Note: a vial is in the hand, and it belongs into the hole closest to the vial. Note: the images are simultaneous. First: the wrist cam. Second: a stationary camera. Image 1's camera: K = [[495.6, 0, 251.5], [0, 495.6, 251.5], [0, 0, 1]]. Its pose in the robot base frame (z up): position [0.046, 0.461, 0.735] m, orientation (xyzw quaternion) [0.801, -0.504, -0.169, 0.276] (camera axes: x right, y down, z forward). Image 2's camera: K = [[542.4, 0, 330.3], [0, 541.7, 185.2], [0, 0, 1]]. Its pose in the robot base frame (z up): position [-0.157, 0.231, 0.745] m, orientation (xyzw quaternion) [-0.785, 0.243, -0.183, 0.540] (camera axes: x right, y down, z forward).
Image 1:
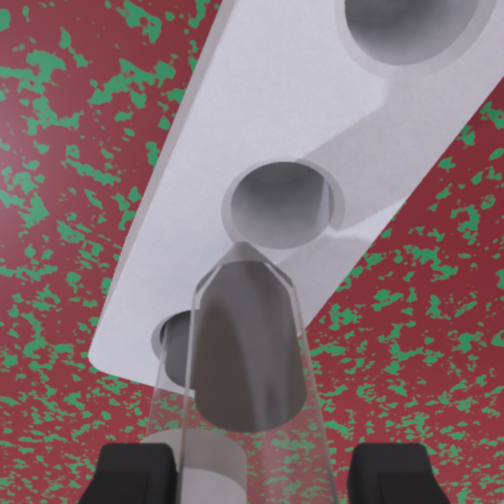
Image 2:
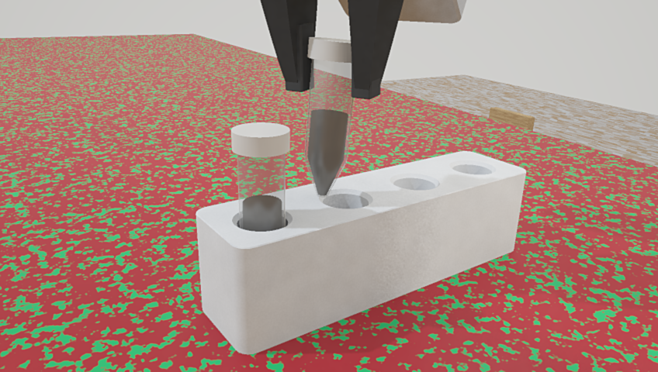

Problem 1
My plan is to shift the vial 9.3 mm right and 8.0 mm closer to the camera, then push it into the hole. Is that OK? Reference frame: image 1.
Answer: Not yet. Tilt the vial's tail end 3 deg left and 4 deg farther from the camera, pivoting on its tip. Then make that move, and push it straight in.
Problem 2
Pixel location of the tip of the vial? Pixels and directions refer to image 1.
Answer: (242, 250)
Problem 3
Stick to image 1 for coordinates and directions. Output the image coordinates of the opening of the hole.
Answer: (283, 213)
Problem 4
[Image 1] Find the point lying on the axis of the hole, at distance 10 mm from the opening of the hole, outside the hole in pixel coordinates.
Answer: (285, 240)
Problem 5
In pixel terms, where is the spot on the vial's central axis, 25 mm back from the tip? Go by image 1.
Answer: (246, 327)
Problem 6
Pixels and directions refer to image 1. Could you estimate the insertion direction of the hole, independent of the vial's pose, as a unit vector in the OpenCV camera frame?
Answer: [-0.01, -0.61, 0.79]
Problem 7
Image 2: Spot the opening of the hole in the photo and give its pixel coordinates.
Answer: (345, 198)
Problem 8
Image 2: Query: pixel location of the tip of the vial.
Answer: (322, 195)
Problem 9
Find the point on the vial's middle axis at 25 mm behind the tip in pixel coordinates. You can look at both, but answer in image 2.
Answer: (326, 146)
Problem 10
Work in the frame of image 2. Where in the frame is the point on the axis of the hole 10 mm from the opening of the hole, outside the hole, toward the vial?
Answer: (346, 179)
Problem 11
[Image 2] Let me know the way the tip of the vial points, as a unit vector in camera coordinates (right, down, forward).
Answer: [-0.09, 0.95, 0.31]
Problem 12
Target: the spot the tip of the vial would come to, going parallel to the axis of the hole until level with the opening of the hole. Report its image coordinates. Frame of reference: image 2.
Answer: (321, 200)
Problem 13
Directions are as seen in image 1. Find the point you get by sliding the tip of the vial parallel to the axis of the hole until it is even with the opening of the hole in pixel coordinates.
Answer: (242, 244)
